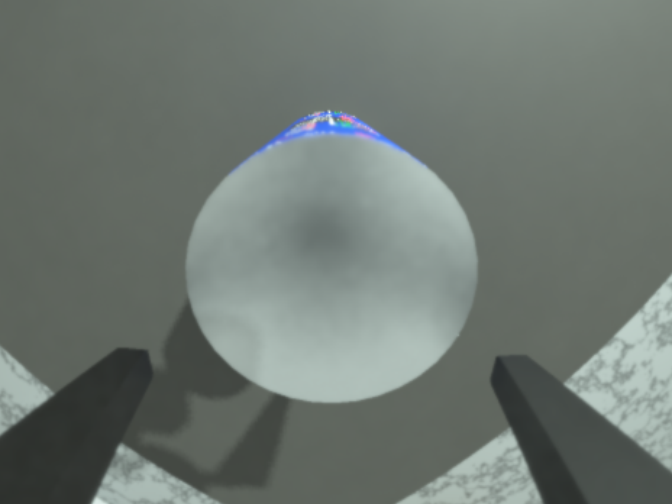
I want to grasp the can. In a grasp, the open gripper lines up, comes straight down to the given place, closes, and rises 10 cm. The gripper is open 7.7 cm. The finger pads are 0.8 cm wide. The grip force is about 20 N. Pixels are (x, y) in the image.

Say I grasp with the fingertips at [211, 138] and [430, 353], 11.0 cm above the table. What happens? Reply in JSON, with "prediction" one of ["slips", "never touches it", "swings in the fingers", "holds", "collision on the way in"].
{"prediction": "holds"}
